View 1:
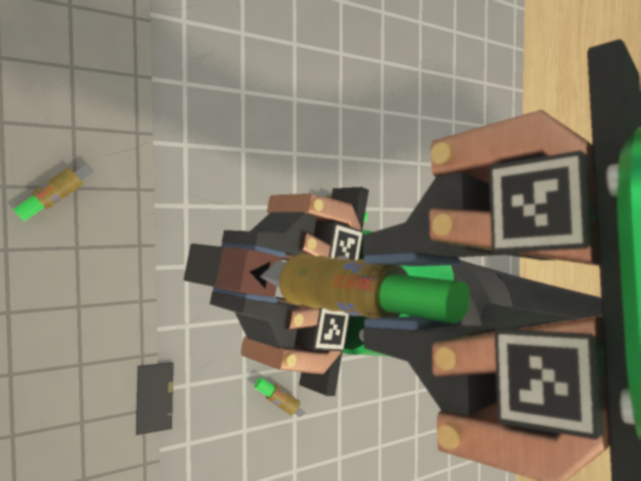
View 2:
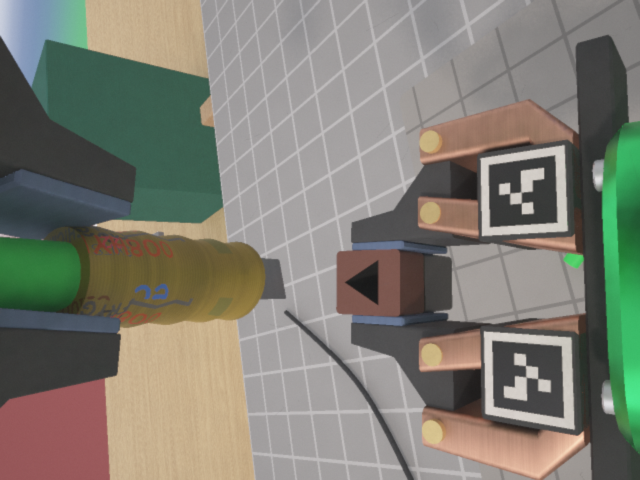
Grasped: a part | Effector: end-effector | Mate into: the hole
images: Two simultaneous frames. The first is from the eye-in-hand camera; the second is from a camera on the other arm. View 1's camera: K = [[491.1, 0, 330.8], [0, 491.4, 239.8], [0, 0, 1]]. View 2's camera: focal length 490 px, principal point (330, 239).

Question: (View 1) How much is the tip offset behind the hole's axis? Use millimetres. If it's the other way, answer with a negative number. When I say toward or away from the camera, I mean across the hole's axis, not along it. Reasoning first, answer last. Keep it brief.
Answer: View 1: tip at (271, 274), hole at (261, 274)
View 2: tip at (274, 281), hole at (366, 282)
Let g be the gap along the axis, d the offset away from view 1's camera, and s the offset downward in view 1
s ≈ -0.3 mm
In view 1 it looks 3.1 mm out along the axis: 0.67 g + 0.74 d = 3.1
In view 2 it looks 19.6 mm out along the axis: 0.48 g - 0.88 d - 0.02 s = 19.6
Solving: g = 18.2 mm, d = -12.3 mm
So: -12.3
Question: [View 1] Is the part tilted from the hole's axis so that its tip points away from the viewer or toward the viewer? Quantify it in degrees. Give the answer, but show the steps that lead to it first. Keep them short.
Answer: If it were straight, the part would be seen about 43° from end-on
It's seen about 42° from end-on
Its tail end leans 43 - 42 = 1° toward the viewer, so its tip points away from the viewer
So: 1 deg away
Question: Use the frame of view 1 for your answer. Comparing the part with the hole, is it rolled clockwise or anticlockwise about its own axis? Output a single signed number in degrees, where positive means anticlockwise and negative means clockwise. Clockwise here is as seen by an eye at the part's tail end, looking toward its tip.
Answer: 14
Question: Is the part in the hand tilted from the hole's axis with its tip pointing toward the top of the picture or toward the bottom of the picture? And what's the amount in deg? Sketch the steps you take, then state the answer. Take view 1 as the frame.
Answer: Tip at (271, 274)
50 mm back along its center line: (408, 294)
If it were straight, that would be at (410, 296)
The difference has a component of 1.5 px toward the top of the picture
At about 4.12 px/mm, that's 1.5 / 4.12 = 0.4 mm
Its tail end leans asin(0.4 / 50) = 0° that way
So: 0 deg
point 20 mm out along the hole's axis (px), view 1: (302, 280)
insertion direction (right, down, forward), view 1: [-0.76, -0.06, 0.65]
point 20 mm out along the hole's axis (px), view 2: (318, 282)
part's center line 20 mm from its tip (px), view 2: (202, 280)
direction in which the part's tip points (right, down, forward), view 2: [0.56, 0.08, 0.83]
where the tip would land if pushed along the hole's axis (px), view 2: (322, 282)
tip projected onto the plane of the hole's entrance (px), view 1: (234, 268)
